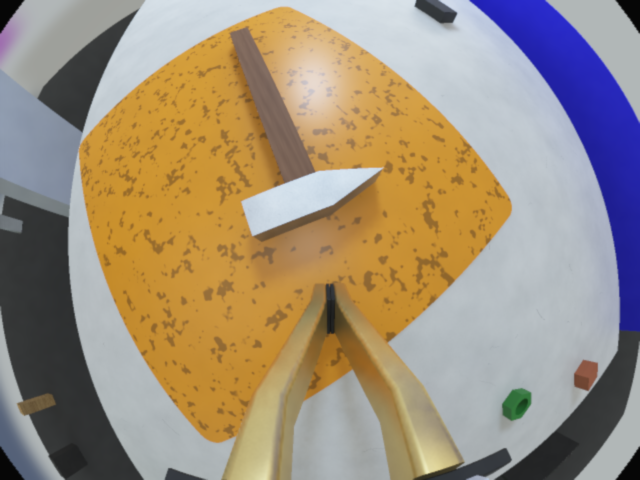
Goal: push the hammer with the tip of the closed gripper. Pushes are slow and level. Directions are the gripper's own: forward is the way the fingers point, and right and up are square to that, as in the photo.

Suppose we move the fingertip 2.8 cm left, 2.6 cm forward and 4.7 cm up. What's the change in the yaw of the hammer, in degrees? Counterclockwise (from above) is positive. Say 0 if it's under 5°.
-22

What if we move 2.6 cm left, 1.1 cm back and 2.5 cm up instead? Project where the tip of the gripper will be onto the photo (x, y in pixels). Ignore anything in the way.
[276, 271]

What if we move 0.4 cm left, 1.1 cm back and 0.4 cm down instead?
[323, 319]

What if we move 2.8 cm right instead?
[377, 298]

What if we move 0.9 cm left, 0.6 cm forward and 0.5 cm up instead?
[313, 288]
